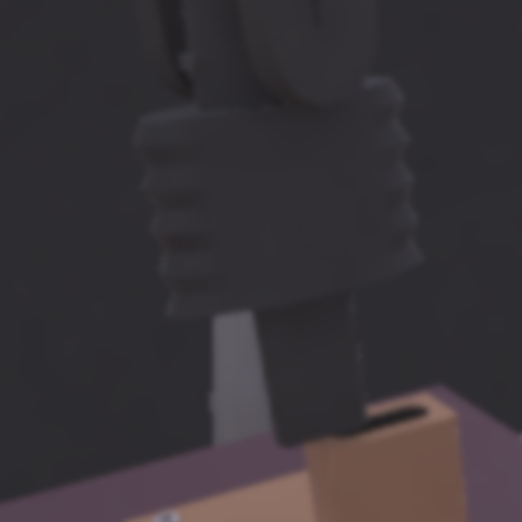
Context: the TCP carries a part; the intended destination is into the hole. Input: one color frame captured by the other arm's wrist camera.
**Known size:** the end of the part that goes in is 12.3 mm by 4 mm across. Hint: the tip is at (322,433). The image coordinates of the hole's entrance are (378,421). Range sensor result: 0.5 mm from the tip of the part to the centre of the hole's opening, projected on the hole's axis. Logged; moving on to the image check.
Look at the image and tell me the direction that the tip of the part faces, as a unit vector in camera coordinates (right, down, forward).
[0.10, 0.93, 0.36]

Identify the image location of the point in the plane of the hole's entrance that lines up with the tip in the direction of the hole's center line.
(323,436)

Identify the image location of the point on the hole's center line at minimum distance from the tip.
(378,417)

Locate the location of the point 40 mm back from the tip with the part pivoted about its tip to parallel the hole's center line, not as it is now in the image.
(274,107)

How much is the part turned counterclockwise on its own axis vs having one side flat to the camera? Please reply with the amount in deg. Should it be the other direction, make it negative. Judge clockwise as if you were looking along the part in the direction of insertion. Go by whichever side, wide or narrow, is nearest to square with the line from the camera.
+19

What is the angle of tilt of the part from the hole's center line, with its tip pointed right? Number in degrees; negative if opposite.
0

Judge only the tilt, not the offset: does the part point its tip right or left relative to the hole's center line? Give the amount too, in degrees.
0 deg

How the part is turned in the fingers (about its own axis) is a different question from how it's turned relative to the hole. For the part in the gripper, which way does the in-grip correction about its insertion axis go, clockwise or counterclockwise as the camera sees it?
counterclockwise

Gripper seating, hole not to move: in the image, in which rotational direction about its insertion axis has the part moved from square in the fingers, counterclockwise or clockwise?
Clockwise

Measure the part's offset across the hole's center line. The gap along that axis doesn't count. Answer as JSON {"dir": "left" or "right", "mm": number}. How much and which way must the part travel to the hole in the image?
{"dir": "right", "mm": 7.1}

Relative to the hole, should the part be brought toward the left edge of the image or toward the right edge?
It should be brought toward the right edge.
